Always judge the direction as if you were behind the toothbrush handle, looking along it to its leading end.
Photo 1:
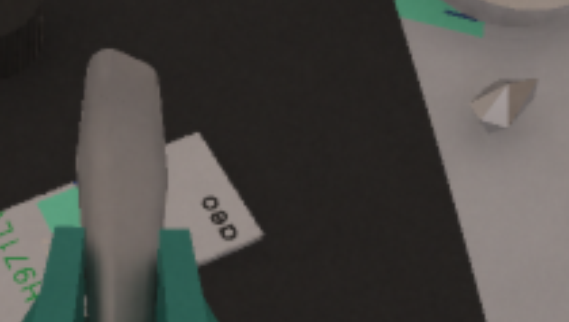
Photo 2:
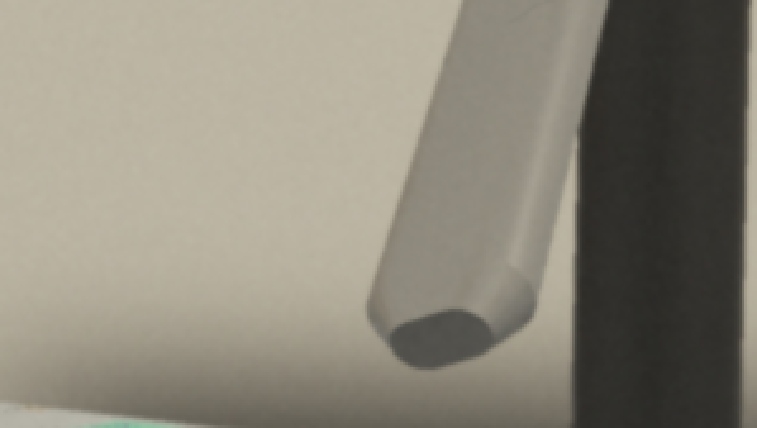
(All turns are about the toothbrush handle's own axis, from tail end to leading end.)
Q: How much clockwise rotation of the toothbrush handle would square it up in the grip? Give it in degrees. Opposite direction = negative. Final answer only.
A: -24.3
